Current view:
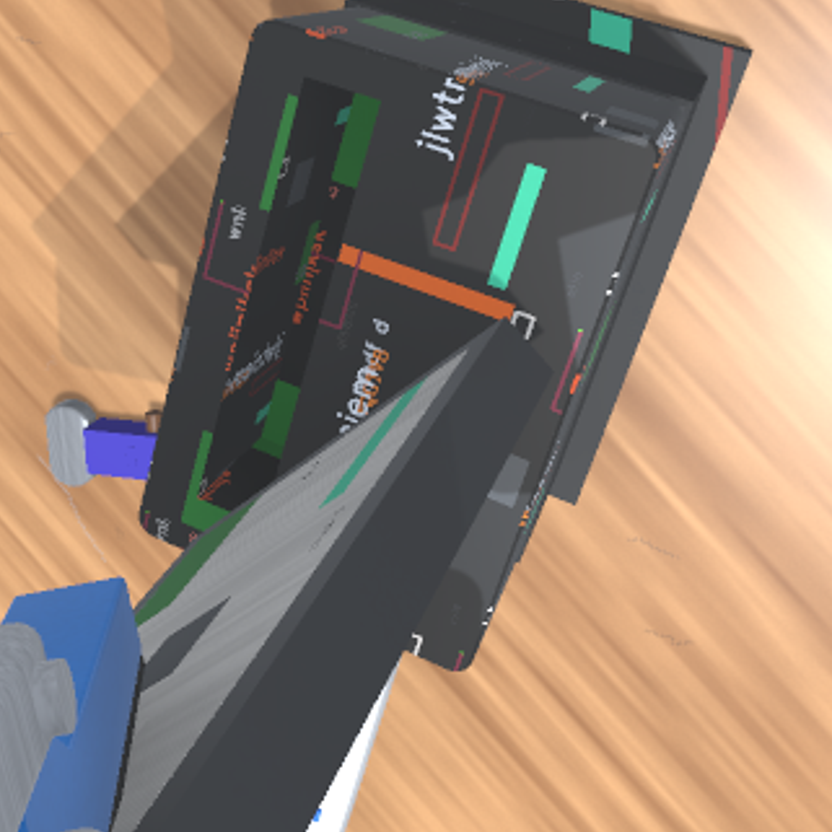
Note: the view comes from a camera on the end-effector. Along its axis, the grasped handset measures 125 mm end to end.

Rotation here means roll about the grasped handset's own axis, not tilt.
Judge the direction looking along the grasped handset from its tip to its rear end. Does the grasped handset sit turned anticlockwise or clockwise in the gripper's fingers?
Clockwise

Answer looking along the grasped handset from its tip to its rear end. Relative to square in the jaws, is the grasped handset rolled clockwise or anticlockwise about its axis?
Clockwise

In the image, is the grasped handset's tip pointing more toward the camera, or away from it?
Away

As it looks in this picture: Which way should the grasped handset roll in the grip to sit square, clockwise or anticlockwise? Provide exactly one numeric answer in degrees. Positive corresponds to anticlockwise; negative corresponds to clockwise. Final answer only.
-31

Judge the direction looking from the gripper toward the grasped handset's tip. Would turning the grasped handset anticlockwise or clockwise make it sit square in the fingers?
Clockwise
